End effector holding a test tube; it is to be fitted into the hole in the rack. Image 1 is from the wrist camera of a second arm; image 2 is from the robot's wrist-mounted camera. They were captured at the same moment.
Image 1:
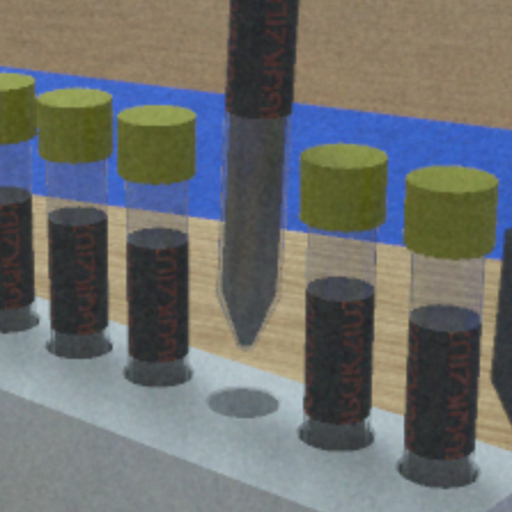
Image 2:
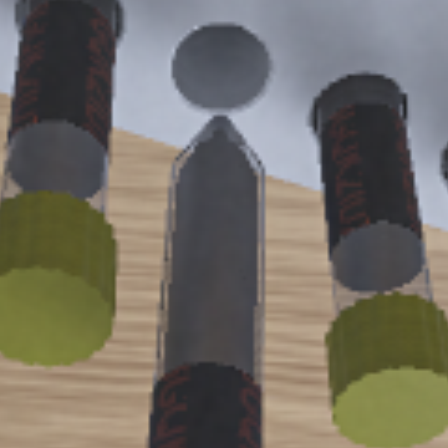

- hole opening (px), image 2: [220, 70]
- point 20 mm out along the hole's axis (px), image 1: [244, 285]
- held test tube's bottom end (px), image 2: [220, 124]
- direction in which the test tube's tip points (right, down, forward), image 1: [-0.02, 0.95, 0.32]
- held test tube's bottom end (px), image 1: [245, 348]
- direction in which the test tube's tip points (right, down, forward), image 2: [0.04, -0.82, 0.57]
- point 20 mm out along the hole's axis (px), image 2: [223, 188]
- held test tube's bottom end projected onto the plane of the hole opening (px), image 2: [218, 72]
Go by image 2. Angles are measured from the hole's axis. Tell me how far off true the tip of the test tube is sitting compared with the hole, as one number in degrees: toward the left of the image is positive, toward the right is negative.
-3°
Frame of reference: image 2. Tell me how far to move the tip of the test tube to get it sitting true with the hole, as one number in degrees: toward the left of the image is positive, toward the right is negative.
3°
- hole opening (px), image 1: [243, 401]
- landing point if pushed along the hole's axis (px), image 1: [245, 401]
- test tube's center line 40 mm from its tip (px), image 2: [207, 401]
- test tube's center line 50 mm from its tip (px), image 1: [262, 44]
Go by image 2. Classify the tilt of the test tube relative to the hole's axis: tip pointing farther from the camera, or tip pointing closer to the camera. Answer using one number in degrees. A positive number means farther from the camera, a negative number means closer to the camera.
1
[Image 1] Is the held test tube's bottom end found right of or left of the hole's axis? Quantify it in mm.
right, 0.2 mm
